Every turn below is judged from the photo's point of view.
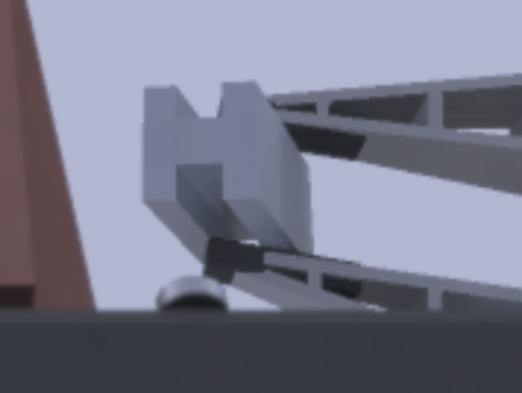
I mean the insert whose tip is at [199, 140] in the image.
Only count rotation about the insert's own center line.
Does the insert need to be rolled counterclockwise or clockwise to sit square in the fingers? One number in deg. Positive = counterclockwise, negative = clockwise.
-6
